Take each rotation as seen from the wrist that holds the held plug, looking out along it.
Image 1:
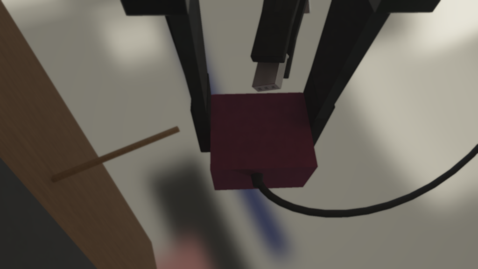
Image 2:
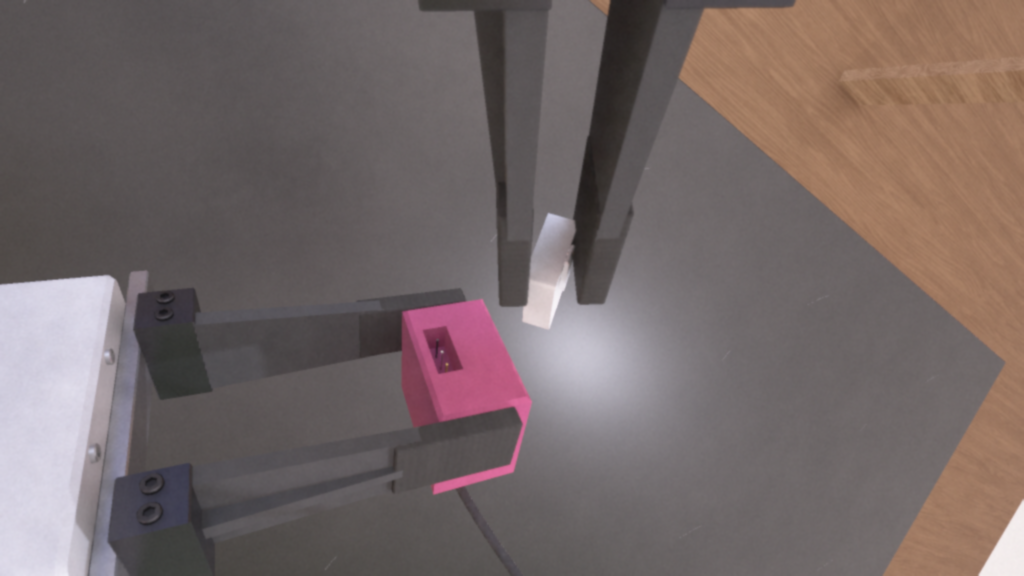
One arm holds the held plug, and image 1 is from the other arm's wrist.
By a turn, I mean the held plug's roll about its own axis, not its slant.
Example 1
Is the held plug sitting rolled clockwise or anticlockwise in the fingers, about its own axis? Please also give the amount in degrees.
Clockwise, 21 degrees
